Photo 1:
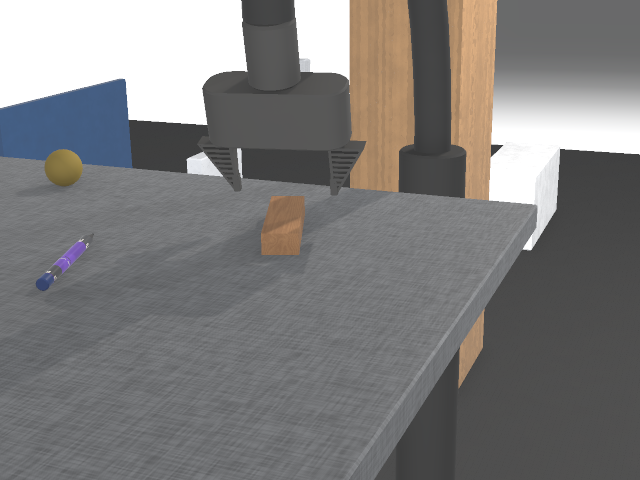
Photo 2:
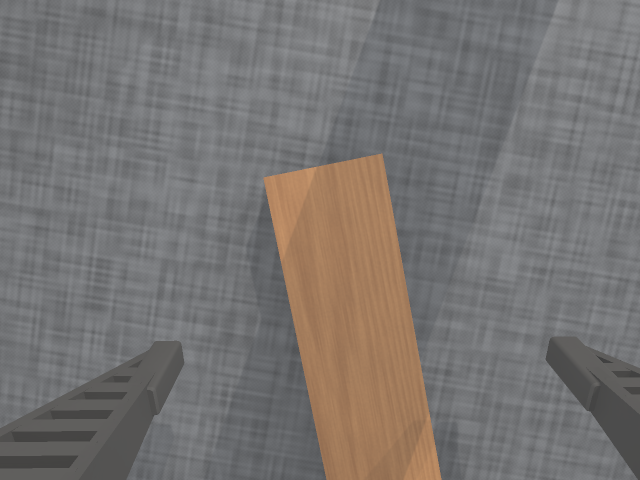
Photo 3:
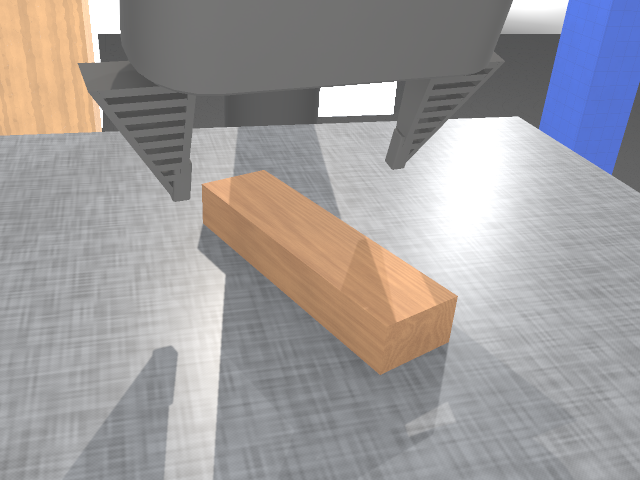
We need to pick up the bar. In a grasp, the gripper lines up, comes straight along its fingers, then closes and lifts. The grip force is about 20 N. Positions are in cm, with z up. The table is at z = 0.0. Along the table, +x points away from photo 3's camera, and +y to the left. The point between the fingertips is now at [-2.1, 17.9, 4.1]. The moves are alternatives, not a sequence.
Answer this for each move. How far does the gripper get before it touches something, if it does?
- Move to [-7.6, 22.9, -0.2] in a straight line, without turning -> About 3.7 cm
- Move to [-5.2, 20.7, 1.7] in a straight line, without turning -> About 3.6 cm
